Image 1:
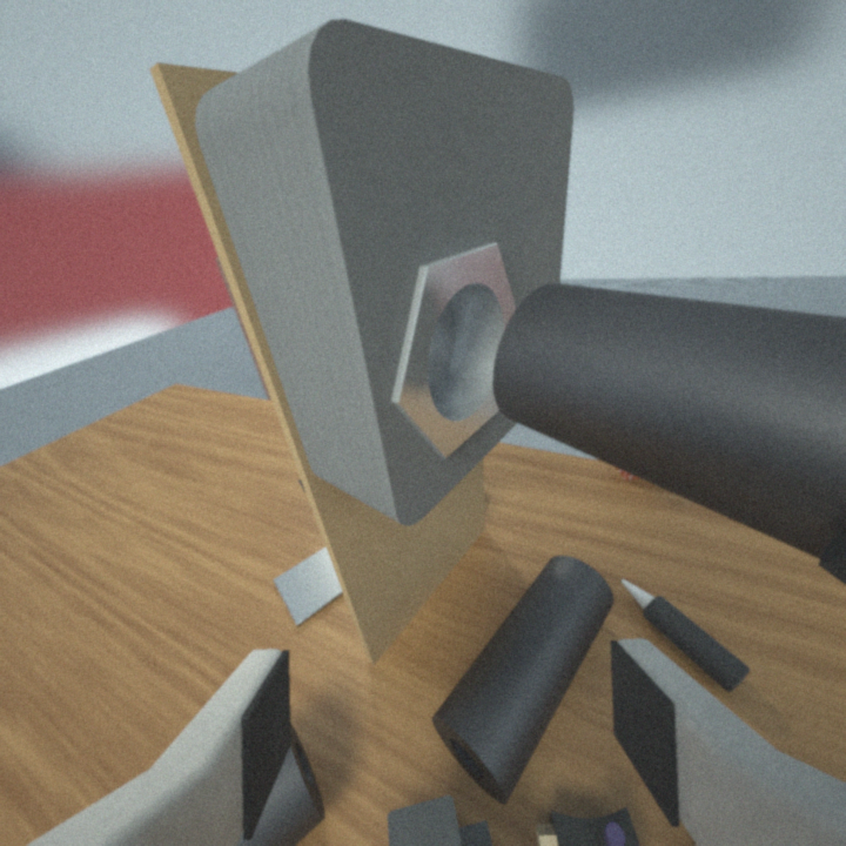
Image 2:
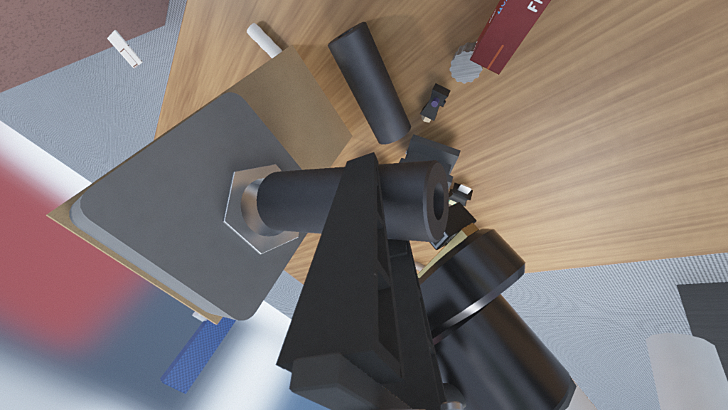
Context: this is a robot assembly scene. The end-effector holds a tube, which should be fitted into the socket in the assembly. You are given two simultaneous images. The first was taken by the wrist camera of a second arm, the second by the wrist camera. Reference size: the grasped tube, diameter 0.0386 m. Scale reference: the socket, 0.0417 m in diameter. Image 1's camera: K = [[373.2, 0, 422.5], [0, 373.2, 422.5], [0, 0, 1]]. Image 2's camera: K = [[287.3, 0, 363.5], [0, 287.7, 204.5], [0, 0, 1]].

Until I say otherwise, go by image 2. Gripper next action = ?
Tilt the tube's tail end 9.4° up in the image and 7.0° towards the camera, pivoting on its tip. Move the tube 2.2 mm down in the image and 3.5 mm away from the camera. Then slide it straight in.
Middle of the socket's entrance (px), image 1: (470, 355)
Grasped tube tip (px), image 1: (539, 356)
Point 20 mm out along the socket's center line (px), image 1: (532, 367)
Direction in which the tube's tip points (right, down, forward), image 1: [-0.63, -0.36, 0.69]
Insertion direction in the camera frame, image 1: [-0.77, -0.26, 0.58]
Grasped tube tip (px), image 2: (280, 201)
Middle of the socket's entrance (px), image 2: (269, 207)
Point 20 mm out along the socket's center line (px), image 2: (285, 203)
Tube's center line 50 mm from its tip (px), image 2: (343, 201)
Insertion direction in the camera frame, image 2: [-0.77, 0.13, 0.63]
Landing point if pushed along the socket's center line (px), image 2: (264, 205)
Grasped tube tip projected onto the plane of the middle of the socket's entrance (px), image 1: (477, 346)

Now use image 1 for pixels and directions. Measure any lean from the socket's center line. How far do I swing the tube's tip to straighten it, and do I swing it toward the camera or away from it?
10.3°, toward the camera

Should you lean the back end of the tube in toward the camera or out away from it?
away

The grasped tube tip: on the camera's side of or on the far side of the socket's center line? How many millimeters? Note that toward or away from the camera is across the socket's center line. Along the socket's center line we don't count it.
Far side, 2.7 mm

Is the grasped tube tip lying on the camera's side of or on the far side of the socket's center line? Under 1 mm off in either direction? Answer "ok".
Far side
